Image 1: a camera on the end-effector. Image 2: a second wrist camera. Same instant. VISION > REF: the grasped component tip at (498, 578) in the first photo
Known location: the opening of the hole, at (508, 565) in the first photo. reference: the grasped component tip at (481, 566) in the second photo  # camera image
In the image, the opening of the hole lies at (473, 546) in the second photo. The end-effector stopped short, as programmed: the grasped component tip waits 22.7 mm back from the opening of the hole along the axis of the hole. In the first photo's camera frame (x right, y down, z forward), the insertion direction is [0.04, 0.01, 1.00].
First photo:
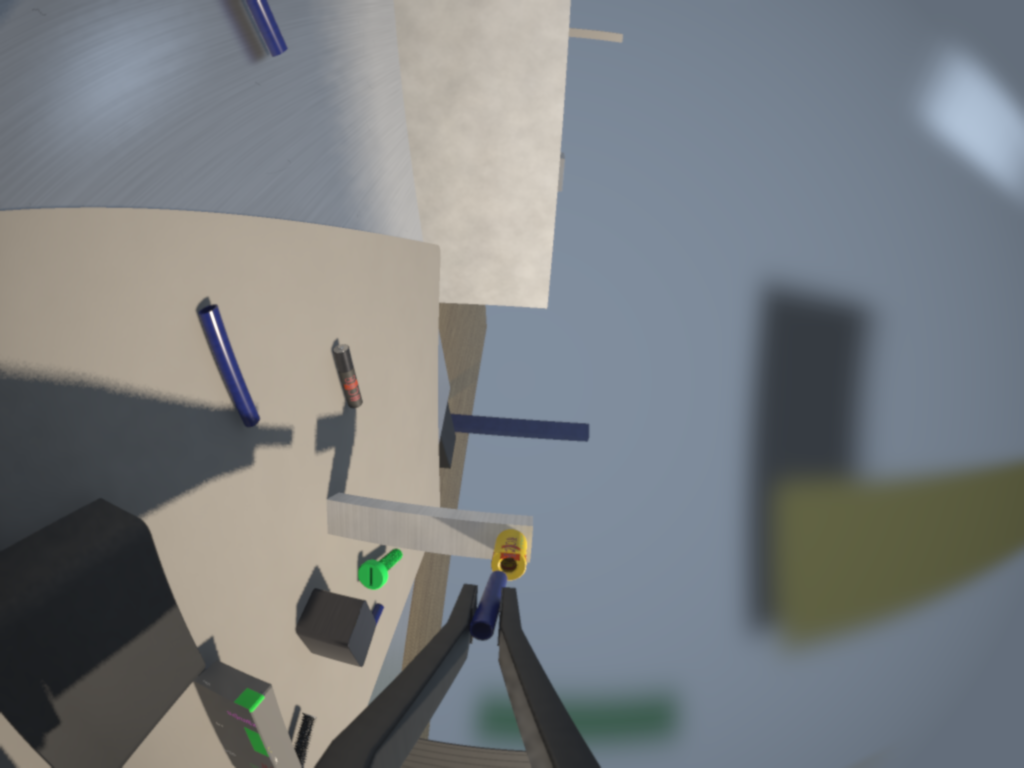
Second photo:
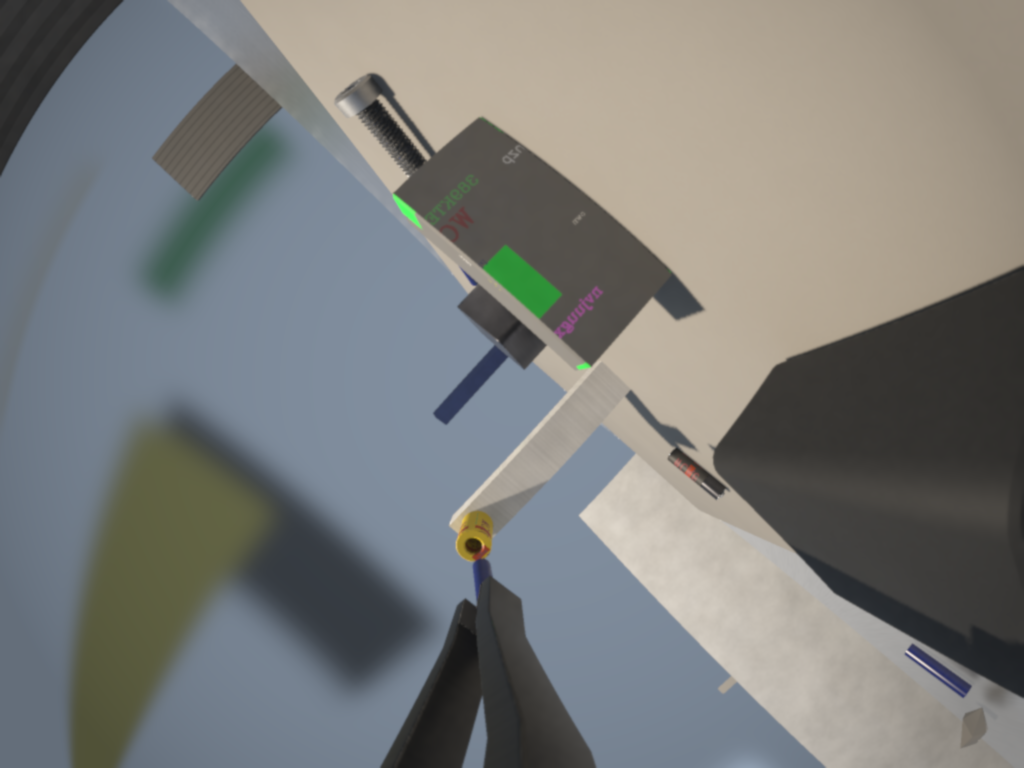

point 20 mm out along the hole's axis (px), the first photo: (506, 583)
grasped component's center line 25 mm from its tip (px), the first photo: (491, 599)
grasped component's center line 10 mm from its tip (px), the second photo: (483, 577)
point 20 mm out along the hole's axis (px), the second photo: (470, 563)
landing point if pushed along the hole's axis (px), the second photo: (484, 546)
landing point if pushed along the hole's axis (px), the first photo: (501, 558)
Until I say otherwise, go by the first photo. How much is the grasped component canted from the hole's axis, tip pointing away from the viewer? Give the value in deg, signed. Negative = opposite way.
7.7
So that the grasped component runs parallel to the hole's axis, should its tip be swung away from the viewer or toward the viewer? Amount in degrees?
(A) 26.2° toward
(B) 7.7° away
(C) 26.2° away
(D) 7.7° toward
D
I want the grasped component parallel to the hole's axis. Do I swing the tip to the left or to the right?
left
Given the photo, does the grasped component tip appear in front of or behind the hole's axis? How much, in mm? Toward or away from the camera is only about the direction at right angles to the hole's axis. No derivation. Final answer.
3.6 mm in front
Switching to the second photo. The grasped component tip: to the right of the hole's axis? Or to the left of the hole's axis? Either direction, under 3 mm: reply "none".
right
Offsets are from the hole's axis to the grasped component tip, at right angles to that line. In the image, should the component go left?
Yes
